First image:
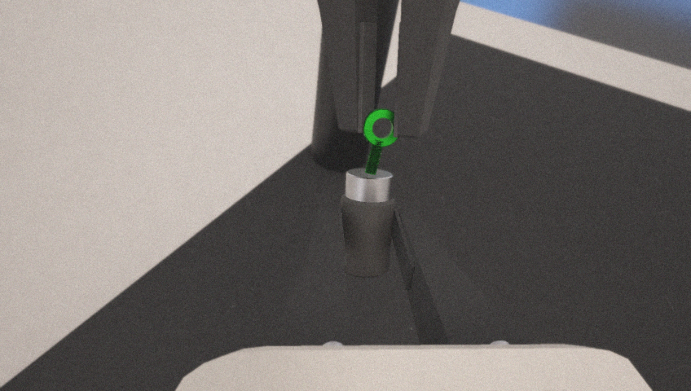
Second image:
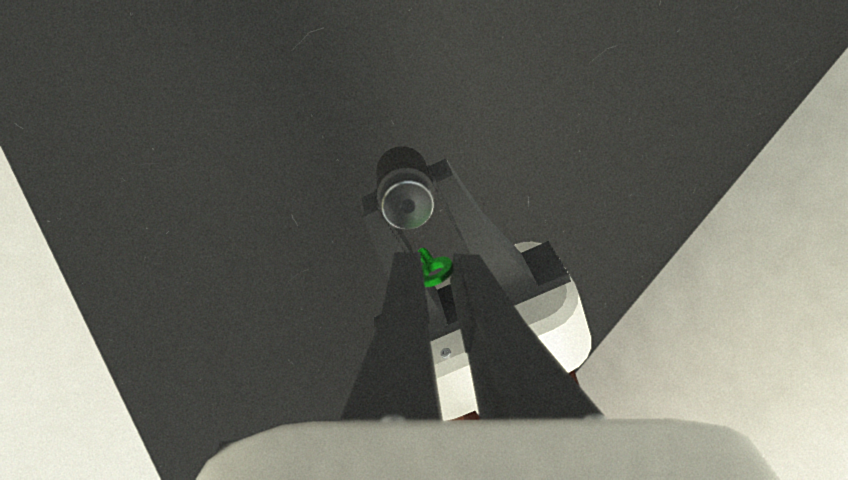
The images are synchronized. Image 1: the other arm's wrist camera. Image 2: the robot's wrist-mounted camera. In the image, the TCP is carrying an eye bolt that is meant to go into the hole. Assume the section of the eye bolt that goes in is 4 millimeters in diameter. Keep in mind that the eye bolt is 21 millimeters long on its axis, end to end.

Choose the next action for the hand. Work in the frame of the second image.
Tilt the eye bolt's rear end 10° left and 2° to the far side, pivoting on its tip. Move the eye bolt 2 mm left and 16 mm to the near side. Then slide it straight in.
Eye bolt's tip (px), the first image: (370, 173)
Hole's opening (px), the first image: (369, 172)
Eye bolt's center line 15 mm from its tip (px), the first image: (381, 128)
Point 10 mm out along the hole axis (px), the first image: (371, 146)
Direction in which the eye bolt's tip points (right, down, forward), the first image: [-0.23, 0.94, 0.26]
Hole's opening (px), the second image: (407, 206)
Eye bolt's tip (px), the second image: (422, 252)
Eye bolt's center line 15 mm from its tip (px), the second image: (434, 271)
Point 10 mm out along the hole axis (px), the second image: (409, 218)
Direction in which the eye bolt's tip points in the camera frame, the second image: [-0.26, -0.37, 0.89]
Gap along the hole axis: 3 mm
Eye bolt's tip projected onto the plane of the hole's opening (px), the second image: (421, 248)
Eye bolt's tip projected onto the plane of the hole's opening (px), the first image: (369, 183)
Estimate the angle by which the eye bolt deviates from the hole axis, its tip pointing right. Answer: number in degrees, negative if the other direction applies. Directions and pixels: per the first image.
-10
